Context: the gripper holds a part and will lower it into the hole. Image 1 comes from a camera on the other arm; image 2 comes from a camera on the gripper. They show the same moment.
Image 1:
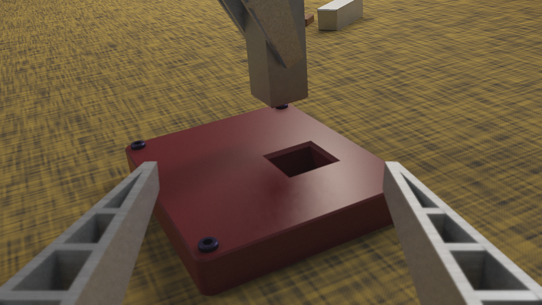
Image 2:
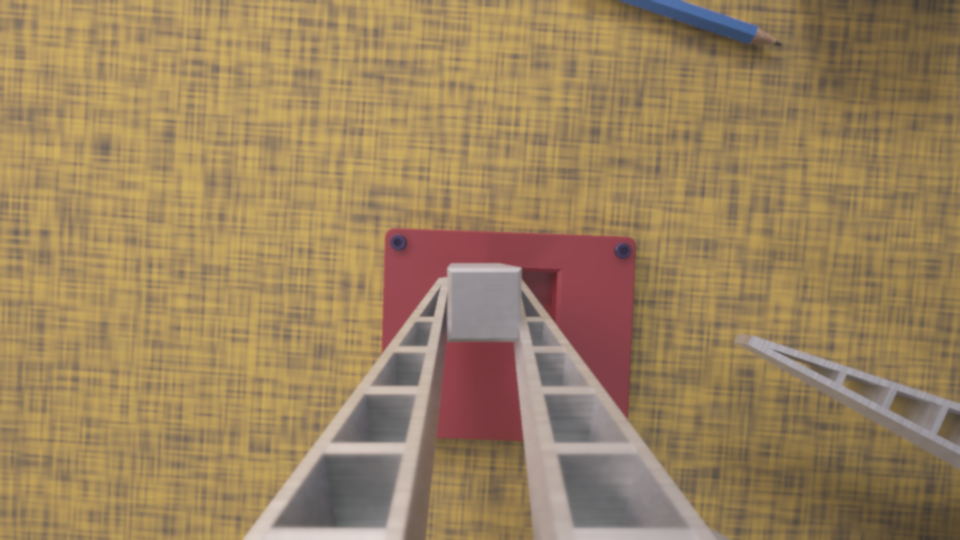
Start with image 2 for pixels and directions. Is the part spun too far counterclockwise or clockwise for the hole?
Counterclockwise

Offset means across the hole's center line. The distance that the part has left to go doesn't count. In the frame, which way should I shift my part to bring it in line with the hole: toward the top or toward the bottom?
bottom

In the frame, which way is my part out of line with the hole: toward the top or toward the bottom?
top

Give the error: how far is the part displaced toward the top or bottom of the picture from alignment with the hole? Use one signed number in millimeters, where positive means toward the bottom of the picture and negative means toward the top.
-4 mm

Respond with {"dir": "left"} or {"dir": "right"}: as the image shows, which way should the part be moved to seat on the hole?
{"dir": "right"}

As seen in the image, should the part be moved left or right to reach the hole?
Right

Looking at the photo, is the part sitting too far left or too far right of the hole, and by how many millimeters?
Too far left, 21 mm

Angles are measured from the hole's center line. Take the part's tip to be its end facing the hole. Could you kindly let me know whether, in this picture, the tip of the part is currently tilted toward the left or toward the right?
The tip is tilted toward the left.
